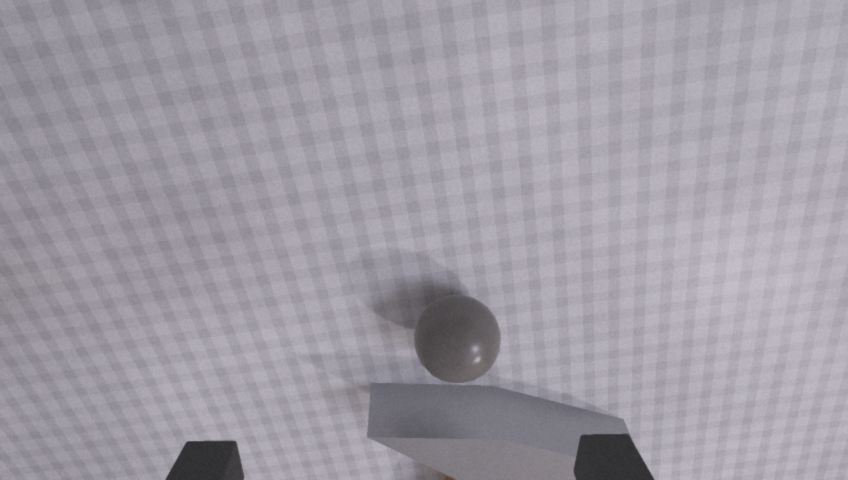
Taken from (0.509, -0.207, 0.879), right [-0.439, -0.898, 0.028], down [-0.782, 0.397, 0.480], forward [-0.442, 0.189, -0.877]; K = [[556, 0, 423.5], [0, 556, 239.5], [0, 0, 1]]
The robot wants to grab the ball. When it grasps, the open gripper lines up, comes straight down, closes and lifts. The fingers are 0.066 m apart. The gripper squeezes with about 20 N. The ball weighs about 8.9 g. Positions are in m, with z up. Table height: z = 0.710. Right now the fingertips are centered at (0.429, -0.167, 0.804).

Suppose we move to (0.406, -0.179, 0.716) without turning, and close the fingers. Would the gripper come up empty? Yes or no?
Yes

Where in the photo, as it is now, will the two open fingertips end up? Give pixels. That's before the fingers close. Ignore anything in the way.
(372, 280) and (561, 278)
